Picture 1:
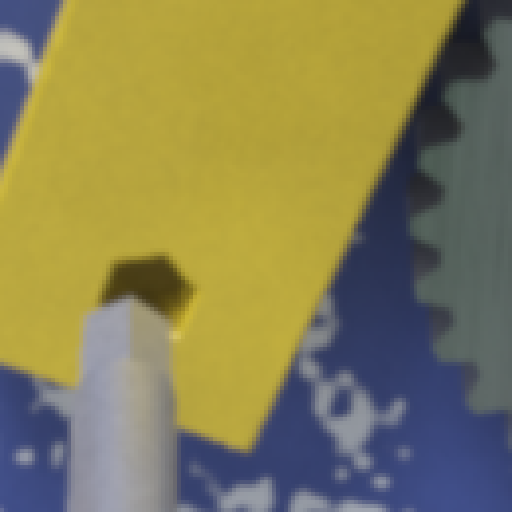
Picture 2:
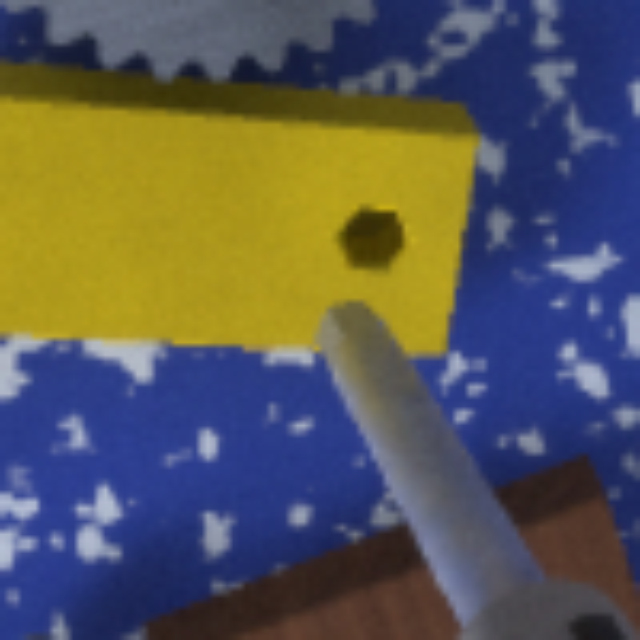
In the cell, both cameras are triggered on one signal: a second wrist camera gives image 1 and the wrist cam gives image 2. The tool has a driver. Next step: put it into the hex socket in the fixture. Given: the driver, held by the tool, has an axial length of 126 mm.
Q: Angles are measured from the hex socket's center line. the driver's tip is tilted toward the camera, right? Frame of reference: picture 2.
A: no

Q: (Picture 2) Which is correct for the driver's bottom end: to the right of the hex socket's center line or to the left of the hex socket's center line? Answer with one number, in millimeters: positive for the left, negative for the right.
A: 6.2

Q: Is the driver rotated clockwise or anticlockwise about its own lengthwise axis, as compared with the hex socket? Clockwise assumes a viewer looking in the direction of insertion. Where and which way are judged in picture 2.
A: anticlockwise

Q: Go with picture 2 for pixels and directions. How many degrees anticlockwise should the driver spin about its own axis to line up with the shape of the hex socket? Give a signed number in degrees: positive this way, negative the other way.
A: -15

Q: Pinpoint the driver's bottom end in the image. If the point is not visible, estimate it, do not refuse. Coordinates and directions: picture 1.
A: (126, 337)

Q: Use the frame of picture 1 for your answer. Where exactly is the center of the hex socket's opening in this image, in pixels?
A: (147, 299)

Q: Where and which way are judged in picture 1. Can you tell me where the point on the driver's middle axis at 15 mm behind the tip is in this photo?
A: (123, 438)

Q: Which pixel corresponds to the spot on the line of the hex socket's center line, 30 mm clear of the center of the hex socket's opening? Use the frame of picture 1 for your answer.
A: (128, 458)

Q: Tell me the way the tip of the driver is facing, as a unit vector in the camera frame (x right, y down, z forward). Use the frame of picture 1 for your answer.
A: [0.04, -0.65, 0.76]

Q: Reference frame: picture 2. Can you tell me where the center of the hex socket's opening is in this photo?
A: (374, 239)

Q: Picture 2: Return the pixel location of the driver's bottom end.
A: (348, 329)

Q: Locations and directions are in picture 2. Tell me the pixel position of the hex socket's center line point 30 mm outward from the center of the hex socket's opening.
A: (412, 345)

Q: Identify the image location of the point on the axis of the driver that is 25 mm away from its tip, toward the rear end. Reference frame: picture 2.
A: (399, 417)

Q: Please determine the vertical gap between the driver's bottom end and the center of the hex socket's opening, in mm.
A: 20.5 mm

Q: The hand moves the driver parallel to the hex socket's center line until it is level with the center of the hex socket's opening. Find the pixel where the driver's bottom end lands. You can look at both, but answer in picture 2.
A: (327, 257)

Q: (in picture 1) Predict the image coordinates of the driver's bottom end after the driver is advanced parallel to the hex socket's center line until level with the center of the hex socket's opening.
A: (139, 236)
